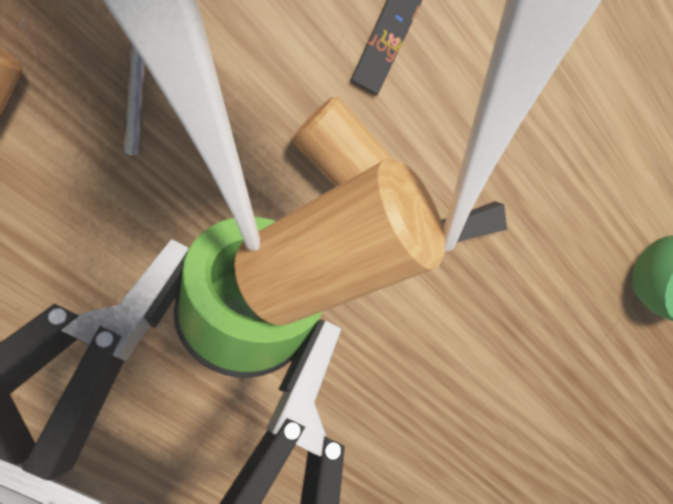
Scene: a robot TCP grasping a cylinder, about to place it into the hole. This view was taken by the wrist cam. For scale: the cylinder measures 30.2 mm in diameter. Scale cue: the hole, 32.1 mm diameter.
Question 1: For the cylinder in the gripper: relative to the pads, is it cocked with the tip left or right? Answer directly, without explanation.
left
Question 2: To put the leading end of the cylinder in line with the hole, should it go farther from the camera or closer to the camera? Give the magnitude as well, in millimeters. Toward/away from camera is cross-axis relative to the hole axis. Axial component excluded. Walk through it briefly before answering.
Tip at (269, 280), hole at (260, 273)
Gap along the axis ≈ 7.7 mm
Pushed straight in, it lands at (264, 292)
Its miss has a component of 16.2 px closer to the camera
Scale that way ≈ 2.55 px/mm
Offset = 16.2 / 2.55 = 6.4 mm
Final answer: 6.4 mm farther
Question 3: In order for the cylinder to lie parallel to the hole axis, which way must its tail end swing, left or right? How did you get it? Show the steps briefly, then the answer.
Tip at (269, 280)
50 mm back along its center line: (404, 216)
If it were straight, that would be at (318, 169)
The difference has a component of 102.2 px right
At about 4.12 px/mm, that's 102.2 / 4.12 = 24.8 mm
Its tail end leans asin(24.8 / 50) = 30° that way, so its tip points left
Final answer: left
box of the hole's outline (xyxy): [211, 235, 306, 316]
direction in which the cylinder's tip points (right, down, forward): [-0.78, 0.35, 0.52]
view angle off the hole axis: 34 degrees
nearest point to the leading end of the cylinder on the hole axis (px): (265, 261)
